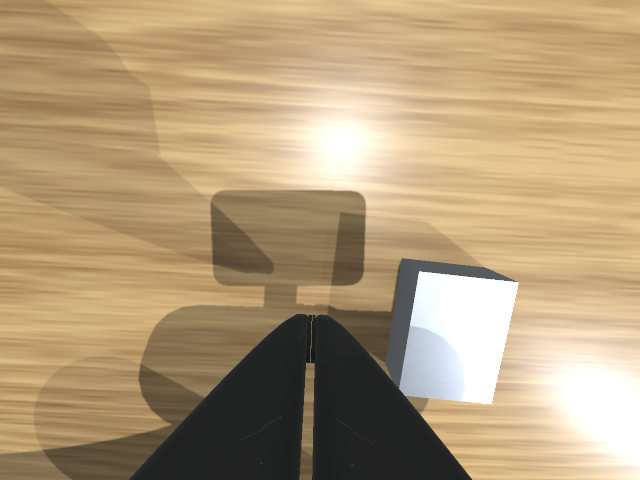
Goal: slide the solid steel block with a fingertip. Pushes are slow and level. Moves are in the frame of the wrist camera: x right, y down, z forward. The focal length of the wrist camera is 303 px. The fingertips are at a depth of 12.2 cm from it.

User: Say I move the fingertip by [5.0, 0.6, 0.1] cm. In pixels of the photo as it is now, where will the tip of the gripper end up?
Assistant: [434, 332]

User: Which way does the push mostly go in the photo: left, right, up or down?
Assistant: right

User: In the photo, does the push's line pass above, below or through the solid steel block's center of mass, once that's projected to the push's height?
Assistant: Through it

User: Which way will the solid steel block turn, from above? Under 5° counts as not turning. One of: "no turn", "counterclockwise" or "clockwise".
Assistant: no turn
